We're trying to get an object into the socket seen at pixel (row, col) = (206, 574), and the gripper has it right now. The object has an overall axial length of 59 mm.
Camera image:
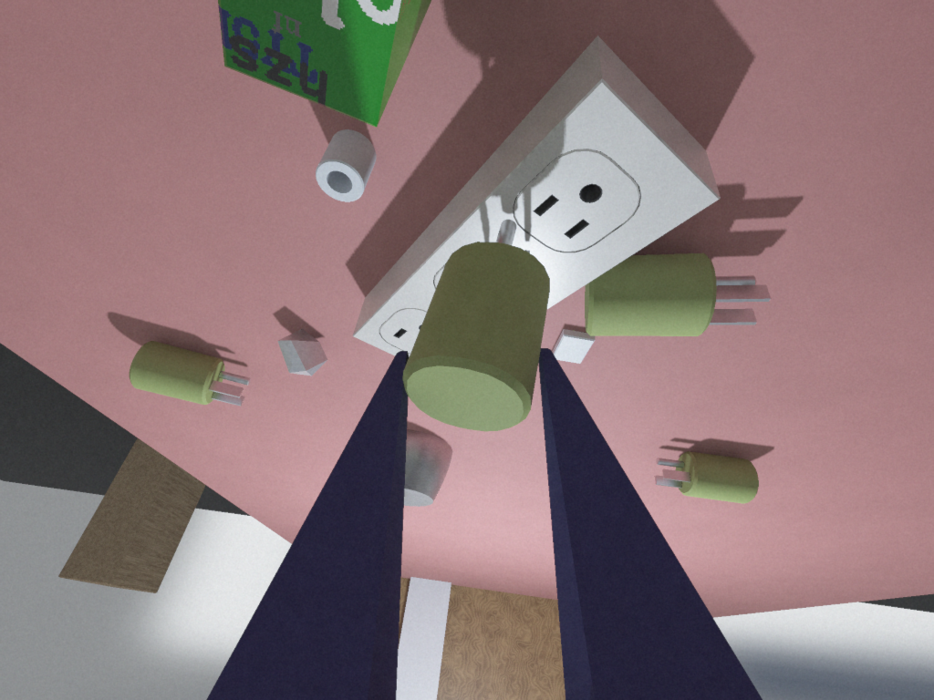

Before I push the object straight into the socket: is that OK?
Not yet. Tilt the object's back end 6° right and 5° away from the camera, pivoting on its leading end. Turn it 37° clockwise, as seen from its back end. Shift the object 19.1 mm right and 10.0 mm toward the camera. Then slide it straight in.
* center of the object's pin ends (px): x=507, y=241
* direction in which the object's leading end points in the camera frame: [0.22, -0.76, 0.60]
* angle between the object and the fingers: 15°
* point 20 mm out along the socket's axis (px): x=575, y=256
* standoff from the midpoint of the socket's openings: 3.4 mm
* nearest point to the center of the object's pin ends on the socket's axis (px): x=574, y=214
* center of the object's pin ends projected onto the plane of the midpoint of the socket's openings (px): x=508, y=233
